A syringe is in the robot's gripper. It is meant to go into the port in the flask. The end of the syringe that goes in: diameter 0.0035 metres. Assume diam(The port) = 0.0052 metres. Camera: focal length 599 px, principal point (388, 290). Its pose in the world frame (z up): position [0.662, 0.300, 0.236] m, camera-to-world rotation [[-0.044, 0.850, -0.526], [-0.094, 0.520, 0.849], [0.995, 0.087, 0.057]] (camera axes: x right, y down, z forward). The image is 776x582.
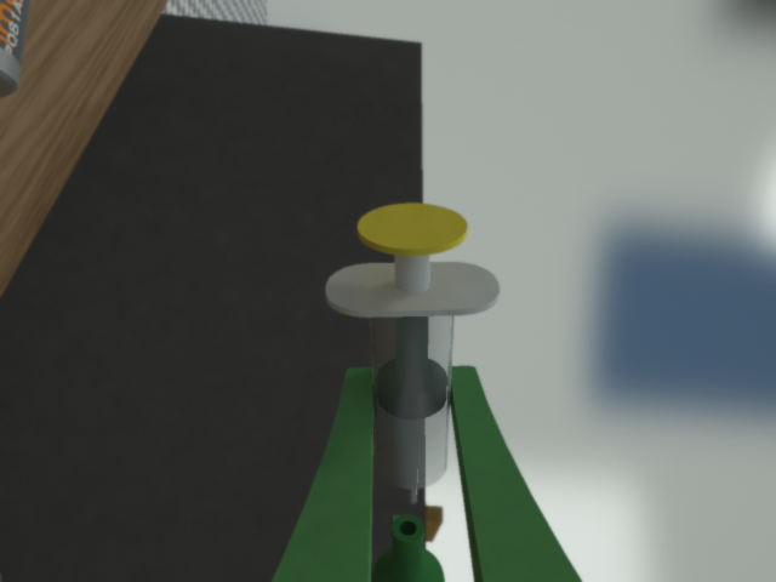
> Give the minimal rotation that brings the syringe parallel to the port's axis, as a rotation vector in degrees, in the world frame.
[0, 0, 0]

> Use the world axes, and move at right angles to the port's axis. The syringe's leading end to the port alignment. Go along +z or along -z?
-z

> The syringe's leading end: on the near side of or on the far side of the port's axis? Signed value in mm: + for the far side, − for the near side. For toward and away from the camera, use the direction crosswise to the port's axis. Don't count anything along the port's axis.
-0.2
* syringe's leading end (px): (411, 500)
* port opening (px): (408, 528)
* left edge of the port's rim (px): (399, 527)
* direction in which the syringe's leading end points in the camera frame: [0.02, 0.86, 0.51]
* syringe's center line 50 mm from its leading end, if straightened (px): (412, 361)
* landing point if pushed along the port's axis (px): (411, 528)
